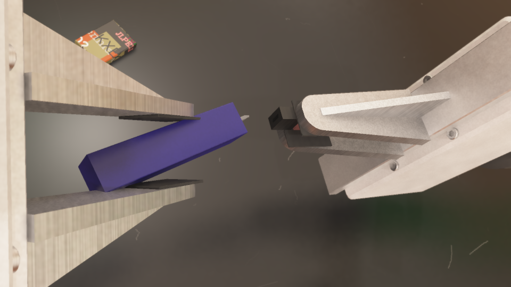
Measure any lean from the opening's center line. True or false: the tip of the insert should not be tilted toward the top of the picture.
True

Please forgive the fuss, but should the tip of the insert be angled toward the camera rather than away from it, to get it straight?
Yes

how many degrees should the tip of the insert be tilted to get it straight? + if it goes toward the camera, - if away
+10.0°

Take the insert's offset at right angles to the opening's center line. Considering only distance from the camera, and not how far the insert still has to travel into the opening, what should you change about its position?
Move it closer to the camera

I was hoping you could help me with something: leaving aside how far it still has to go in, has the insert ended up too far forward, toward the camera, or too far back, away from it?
back
